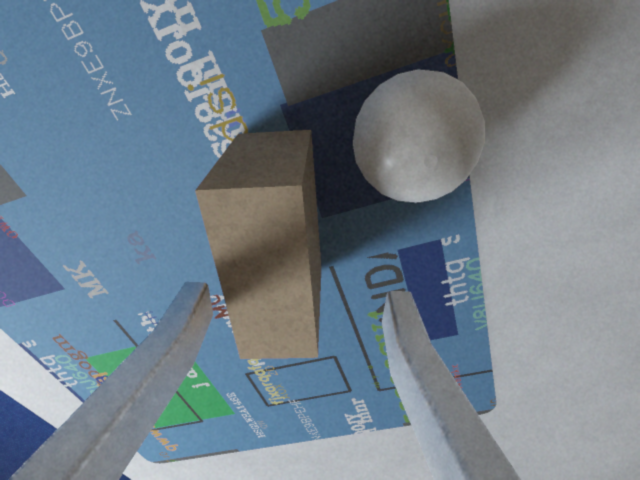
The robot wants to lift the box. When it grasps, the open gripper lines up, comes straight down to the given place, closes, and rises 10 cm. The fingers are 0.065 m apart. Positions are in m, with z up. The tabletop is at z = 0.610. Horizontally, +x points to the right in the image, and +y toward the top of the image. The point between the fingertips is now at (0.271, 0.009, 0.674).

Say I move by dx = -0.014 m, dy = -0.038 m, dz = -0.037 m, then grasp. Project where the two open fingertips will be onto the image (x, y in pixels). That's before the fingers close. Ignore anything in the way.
(216, 305) and (341, 311)

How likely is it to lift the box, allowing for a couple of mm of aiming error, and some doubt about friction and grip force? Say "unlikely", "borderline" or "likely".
borderline
